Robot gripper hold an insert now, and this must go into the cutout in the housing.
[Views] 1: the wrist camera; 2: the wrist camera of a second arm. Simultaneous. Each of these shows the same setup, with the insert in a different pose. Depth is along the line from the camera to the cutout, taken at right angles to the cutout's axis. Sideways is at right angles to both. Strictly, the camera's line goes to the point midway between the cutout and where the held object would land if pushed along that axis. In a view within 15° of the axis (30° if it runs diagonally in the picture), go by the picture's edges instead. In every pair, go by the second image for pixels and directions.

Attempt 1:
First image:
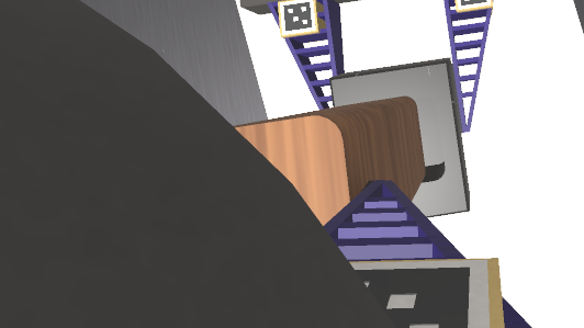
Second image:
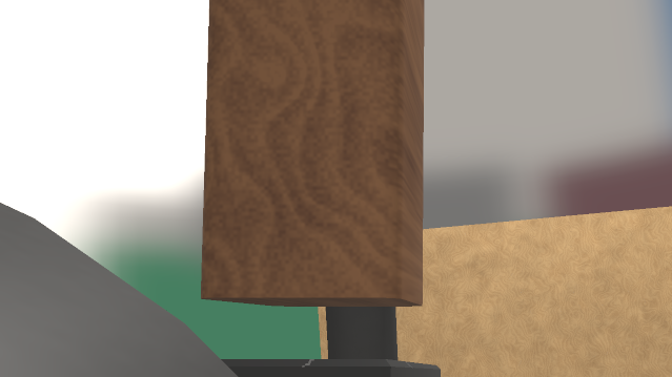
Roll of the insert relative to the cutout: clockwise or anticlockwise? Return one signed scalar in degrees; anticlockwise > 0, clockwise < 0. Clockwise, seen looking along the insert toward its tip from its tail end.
0
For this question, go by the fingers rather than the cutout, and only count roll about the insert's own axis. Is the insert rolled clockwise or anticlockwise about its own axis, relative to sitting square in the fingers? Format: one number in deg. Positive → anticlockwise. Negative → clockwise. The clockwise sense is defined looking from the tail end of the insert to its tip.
7
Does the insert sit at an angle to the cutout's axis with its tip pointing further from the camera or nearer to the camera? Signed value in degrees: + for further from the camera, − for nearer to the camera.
5
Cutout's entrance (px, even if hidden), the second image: (297, 363)

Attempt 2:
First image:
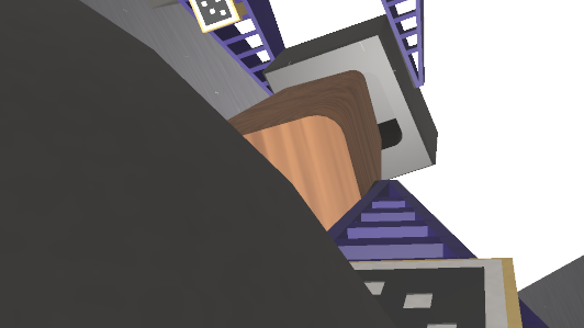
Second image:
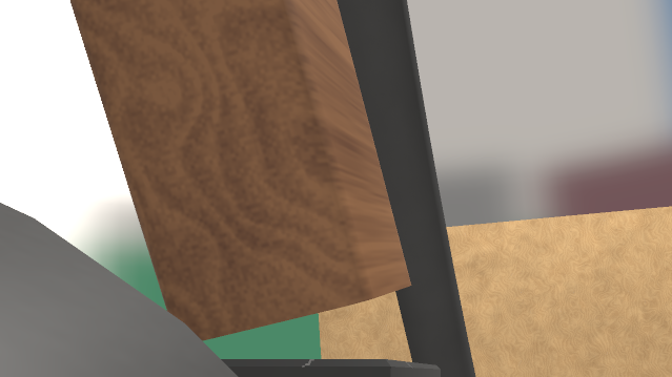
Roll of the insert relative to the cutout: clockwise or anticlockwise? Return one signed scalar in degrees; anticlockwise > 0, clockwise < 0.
-6
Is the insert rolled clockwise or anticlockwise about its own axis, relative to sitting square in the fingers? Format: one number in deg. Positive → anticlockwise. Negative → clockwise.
14
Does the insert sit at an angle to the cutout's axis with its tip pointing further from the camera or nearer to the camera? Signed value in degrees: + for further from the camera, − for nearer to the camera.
8
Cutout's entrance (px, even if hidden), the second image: (297, 363)

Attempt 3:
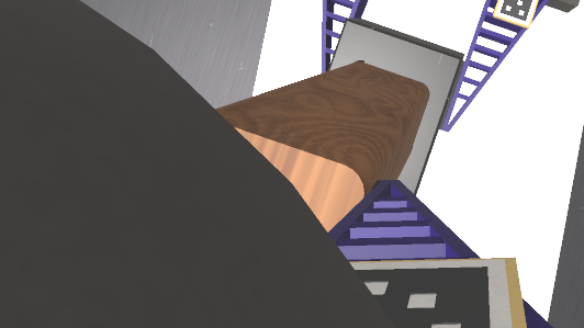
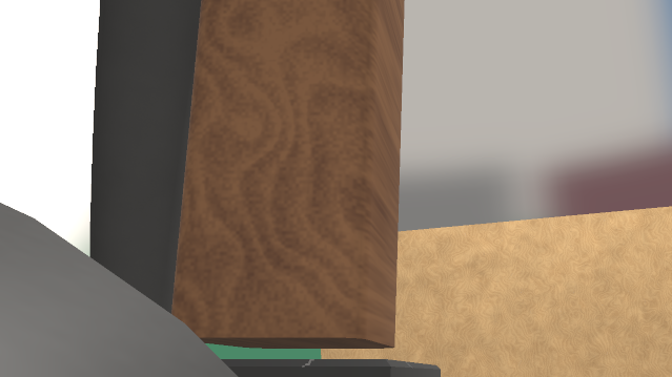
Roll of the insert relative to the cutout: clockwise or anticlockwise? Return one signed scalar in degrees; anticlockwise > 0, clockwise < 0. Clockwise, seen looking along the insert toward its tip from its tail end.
0
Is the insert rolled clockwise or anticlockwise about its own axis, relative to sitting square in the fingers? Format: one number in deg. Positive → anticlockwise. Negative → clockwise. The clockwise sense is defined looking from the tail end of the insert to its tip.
-20
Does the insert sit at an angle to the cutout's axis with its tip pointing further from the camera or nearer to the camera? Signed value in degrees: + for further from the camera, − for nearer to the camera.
0
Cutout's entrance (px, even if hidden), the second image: (297, 363)

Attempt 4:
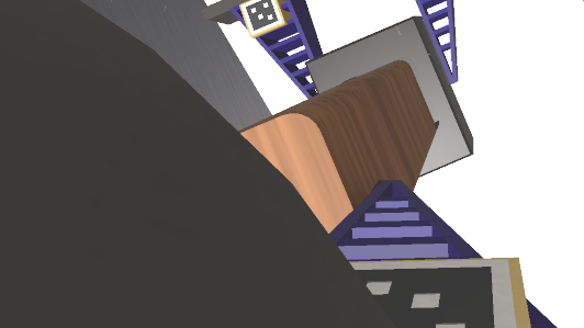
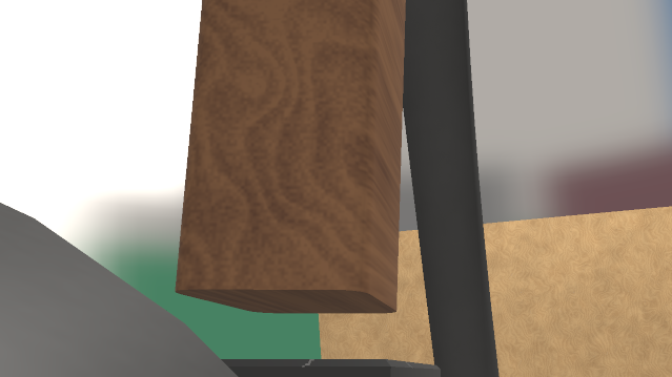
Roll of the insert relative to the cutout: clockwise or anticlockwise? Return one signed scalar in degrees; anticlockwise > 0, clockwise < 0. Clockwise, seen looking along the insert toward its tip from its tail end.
0
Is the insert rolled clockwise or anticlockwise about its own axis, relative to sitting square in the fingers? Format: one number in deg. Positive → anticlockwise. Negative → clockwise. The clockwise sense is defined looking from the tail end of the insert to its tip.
22
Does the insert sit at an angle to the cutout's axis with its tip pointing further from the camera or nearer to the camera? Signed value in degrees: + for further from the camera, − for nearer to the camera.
0
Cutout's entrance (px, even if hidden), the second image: (297, 363)
